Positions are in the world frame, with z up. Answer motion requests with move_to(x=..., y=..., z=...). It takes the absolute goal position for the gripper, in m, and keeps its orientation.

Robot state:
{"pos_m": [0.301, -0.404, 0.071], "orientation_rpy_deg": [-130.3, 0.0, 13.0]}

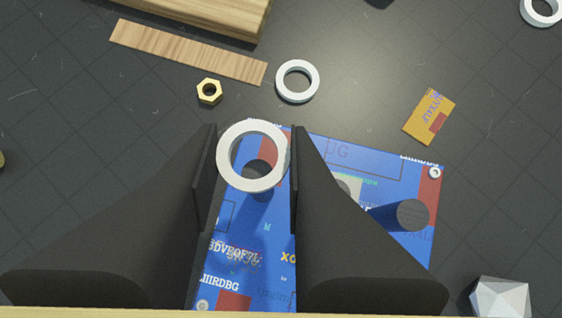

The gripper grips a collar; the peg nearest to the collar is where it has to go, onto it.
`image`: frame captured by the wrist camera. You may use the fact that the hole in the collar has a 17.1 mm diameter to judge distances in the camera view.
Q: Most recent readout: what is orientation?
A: [-130.3, 0.0, 13.0]
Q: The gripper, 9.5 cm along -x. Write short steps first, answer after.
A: Now at [0.301, -0.404, 0.071]
Move by [-0.095, 0.000, 0.000]
x: 0.301 - 0.095 = 0.206
y: -0.404 + 0.000 = -0.404
z: 0.071 + 0.000 = 0.071
=> move_to(x=0.206, y=-0.404, z=0.071)
